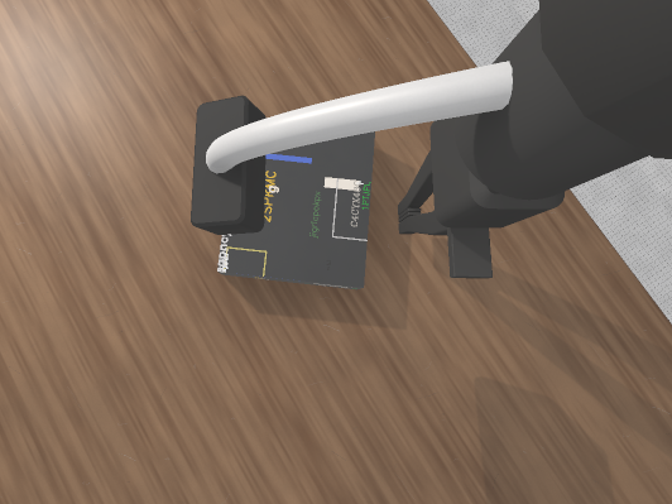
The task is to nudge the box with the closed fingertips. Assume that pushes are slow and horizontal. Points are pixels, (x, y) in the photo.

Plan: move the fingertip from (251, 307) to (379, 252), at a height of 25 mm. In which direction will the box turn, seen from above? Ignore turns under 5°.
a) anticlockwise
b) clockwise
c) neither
a
